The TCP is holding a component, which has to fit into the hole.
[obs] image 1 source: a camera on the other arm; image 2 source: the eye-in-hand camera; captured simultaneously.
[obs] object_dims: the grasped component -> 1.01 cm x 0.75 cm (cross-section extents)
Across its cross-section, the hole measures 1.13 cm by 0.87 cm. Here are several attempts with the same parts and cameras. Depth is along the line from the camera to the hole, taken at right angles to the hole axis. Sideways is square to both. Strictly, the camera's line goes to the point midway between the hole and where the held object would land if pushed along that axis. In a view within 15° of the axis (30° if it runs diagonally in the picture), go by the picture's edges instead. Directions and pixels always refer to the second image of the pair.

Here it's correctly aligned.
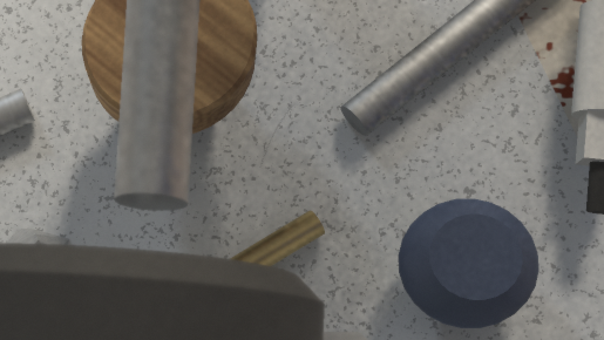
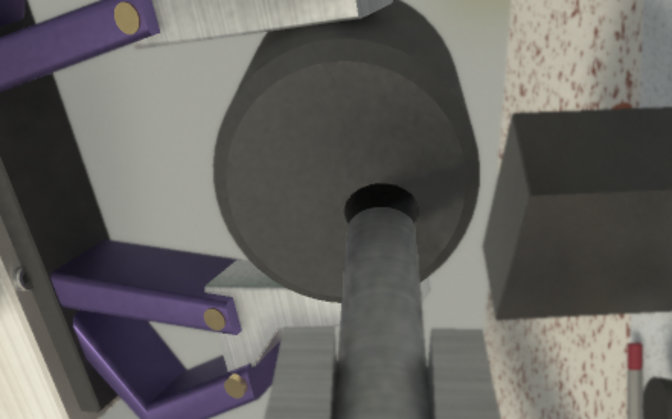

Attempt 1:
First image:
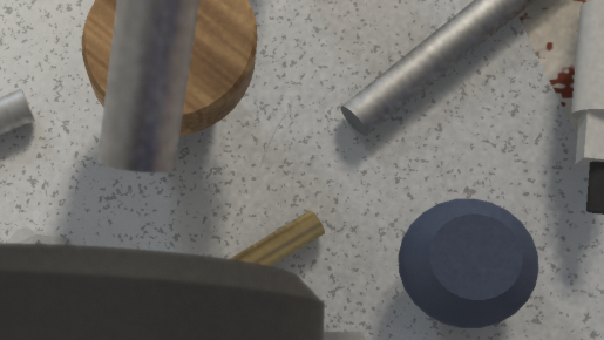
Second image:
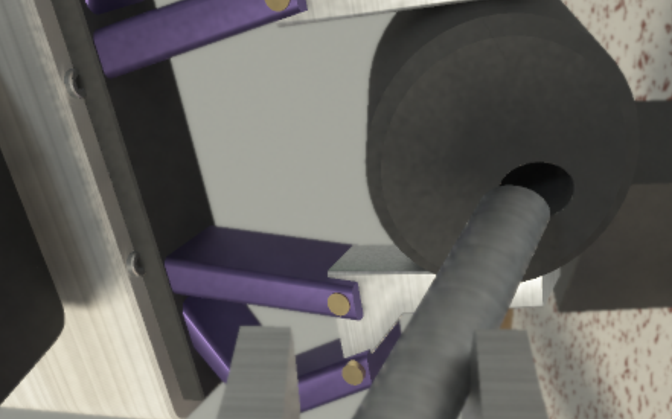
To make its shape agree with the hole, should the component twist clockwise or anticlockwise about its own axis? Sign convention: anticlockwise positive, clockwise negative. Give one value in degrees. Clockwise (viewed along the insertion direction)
0
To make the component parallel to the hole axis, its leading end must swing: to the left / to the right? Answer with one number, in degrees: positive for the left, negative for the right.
22
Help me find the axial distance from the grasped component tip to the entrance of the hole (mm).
11
